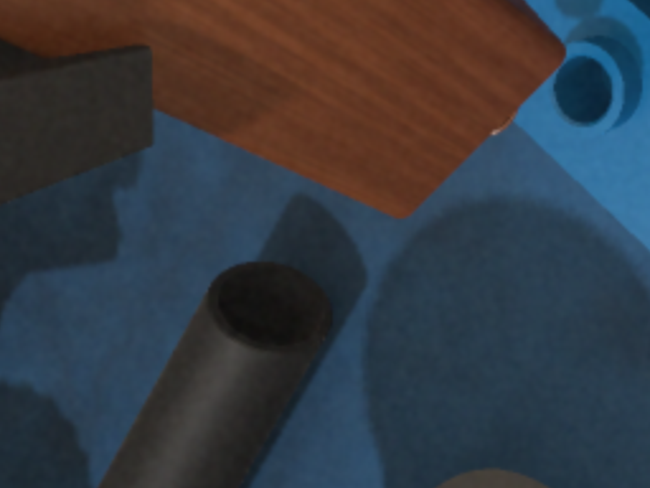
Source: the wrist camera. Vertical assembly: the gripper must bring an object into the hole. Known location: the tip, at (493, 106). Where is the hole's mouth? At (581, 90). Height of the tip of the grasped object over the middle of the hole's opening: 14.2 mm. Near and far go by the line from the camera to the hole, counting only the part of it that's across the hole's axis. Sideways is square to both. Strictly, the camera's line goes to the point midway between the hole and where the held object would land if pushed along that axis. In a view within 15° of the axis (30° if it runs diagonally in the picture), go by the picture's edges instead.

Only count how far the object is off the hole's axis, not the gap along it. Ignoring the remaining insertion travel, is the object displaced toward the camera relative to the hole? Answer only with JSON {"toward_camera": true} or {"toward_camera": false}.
{"toward_camera": false}

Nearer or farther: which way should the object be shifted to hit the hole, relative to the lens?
Nearer

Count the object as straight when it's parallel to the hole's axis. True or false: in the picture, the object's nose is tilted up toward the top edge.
False

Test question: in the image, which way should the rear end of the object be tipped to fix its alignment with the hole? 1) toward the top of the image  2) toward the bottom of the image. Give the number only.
2
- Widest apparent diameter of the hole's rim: 67 px
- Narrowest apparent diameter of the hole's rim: 58 px
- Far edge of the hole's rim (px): (553, 99)
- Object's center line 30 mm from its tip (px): (350, 13)
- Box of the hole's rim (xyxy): [552, 56, 610, 123]
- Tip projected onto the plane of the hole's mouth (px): (554, 86)
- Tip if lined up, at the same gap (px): (522, 111)
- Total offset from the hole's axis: 4 mm
